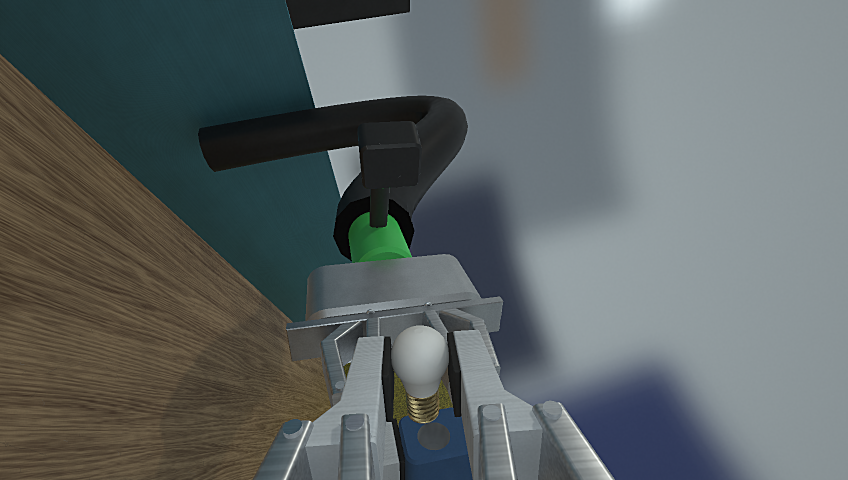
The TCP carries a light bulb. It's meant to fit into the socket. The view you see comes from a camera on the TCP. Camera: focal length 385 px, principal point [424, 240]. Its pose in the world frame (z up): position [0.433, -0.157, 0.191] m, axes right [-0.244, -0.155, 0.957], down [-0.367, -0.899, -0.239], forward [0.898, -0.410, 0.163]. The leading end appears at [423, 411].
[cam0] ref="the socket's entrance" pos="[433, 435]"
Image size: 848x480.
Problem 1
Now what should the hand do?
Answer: Tilt the light bulb's tail end 3° right, pivoting on its leading end. Shift the light bulb 4 mm right and 6 mm away from the camera. Then guide it straight in.
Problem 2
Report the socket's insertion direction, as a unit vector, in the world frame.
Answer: [0.00, -0.99, -0.16]
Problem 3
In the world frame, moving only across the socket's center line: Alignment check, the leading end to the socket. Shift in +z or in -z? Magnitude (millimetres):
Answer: +z, 5 mm
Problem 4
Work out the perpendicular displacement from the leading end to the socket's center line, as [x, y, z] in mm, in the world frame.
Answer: [4.6, -0.9, 5.4]
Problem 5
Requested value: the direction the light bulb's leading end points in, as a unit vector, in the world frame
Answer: [-0.02, -0.99, -0.12]
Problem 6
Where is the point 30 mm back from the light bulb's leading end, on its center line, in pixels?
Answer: [419, 342]
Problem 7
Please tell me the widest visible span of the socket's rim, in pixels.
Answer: 33 px
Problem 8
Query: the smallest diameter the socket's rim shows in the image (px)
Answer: 28 px
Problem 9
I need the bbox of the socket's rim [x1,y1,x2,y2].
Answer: [417, 422, 450, 450]
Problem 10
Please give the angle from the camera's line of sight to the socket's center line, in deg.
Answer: 41°
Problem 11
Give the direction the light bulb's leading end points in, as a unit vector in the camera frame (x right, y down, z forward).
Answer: [0.04, 0.93, 0.37]
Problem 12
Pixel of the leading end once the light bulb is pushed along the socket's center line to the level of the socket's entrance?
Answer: [423, 448]
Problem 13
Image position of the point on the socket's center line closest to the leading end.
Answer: [434, 399]
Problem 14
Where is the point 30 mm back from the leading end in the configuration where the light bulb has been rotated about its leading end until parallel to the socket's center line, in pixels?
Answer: [423, 343]
